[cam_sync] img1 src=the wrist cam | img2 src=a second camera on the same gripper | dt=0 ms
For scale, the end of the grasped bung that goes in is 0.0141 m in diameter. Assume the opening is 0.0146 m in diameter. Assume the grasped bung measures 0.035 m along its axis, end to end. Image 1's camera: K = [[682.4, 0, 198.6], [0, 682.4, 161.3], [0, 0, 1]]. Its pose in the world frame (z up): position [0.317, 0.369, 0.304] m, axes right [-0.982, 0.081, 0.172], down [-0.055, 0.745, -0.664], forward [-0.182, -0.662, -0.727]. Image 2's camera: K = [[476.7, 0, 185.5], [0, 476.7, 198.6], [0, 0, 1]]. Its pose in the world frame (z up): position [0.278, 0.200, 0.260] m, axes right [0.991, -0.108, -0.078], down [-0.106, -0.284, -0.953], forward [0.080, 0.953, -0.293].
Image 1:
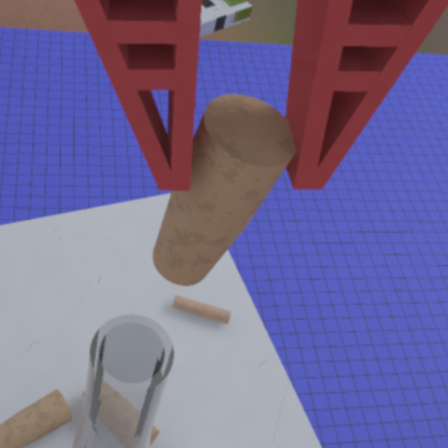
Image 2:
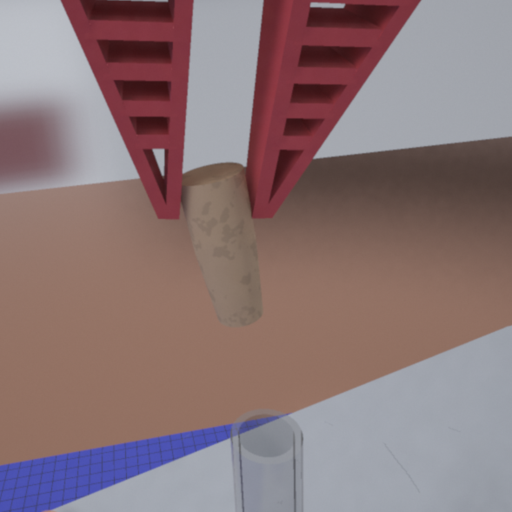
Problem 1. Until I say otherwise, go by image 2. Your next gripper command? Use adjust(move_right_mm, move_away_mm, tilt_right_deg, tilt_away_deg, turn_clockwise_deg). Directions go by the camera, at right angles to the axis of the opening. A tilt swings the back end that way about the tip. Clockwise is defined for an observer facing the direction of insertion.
adjust(5.1, 1.2, 8, 2, 0)
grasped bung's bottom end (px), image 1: [180, 260]
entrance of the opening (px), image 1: [132, 352]
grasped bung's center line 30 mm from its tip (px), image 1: [238, 152]
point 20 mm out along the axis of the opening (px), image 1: [142, 305]
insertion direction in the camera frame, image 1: [-0.17, 0.66, 0.73]
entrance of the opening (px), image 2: [266, 434]
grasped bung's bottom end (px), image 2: [240, 313]
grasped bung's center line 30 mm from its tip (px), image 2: [214, 196]
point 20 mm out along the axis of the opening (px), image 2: [264, 369]
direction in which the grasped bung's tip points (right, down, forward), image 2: [0.22, 0.92, 0.31]
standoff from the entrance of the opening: 36.5 mm
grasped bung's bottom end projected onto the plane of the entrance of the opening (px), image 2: [246, 437]
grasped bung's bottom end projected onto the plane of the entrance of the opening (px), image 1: [155, 352]
